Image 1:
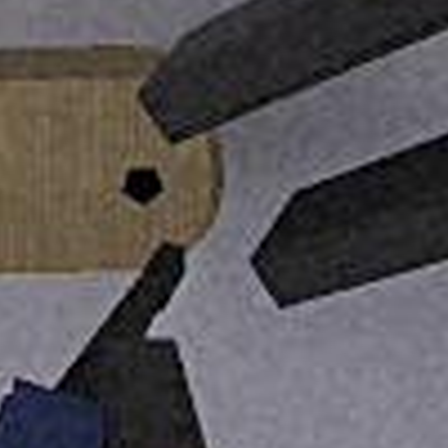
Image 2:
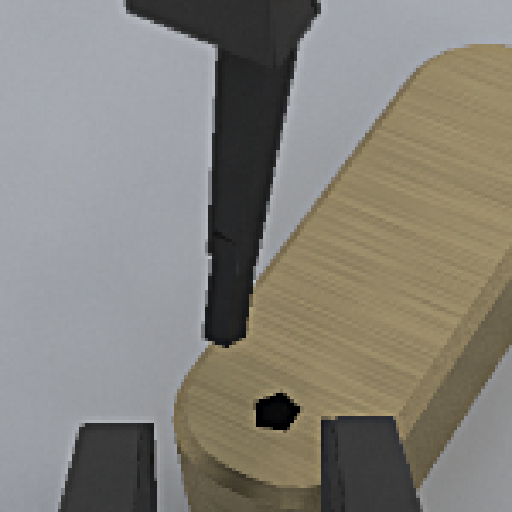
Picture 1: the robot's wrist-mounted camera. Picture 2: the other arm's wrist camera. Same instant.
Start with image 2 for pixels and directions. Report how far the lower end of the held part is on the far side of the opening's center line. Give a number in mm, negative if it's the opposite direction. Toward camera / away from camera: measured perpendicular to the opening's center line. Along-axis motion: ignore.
0

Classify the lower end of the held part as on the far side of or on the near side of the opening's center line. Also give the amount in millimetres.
0 mm
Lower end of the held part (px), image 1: (170, 257)
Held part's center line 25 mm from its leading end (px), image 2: (251, 91)

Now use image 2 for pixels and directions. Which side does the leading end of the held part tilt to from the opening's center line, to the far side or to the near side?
Near side

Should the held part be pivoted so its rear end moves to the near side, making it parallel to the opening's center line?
Yes
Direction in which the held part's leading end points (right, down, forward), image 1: [0.26, -0.33, 0.91]
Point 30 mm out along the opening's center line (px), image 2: (254, 196)
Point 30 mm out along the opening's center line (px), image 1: (163, 297)
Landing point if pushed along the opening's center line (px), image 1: (161, 214)

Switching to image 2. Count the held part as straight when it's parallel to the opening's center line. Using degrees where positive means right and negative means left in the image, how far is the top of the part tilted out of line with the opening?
10.7°
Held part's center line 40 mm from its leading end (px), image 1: (69, 426)
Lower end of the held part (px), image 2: (223, 334)
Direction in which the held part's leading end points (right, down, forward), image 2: [-0.11, 0.78, 0.62]
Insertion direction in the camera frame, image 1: [-0.03, -0.36, 0.93]

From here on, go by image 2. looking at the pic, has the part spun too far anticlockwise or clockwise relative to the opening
clockwise

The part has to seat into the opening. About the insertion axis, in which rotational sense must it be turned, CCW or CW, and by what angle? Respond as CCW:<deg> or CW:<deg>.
CCW:14.7
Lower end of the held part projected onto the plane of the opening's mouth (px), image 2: (233, 413)
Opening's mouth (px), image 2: (276, 412)
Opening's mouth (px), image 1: (142, 184)
